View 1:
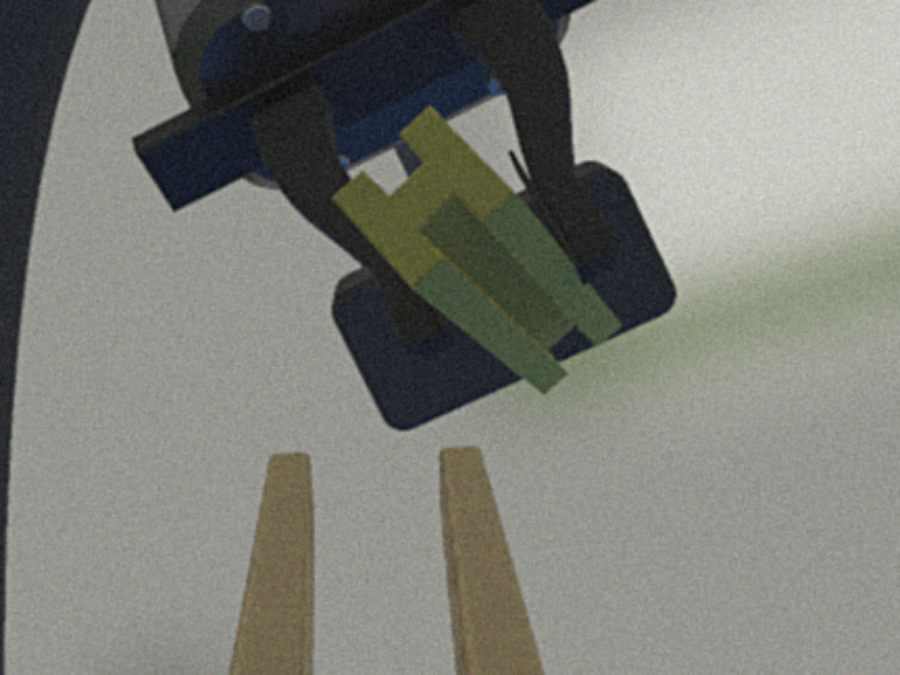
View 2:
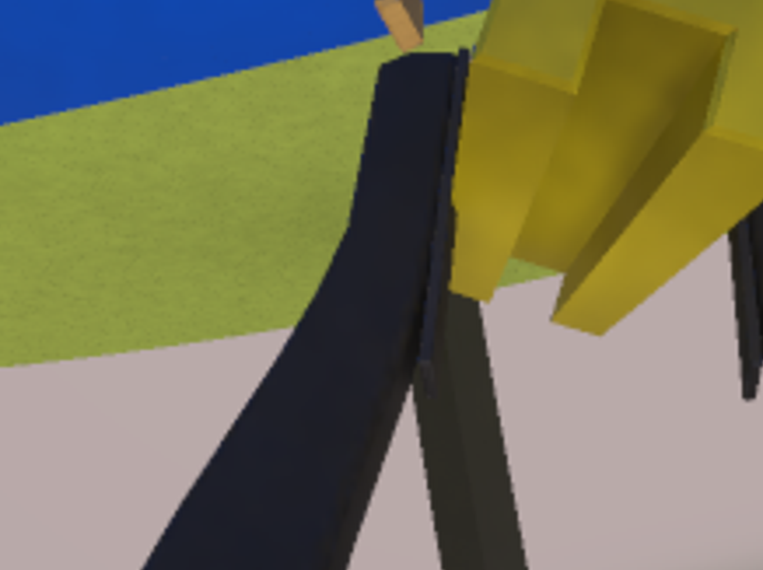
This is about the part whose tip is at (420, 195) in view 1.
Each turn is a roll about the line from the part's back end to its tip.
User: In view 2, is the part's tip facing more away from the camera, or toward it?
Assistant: Away
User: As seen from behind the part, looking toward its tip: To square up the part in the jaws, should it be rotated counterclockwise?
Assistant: Yes
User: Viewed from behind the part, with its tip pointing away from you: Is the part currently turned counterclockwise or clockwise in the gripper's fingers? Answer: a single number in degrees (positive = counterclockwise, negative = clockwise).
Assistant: -15
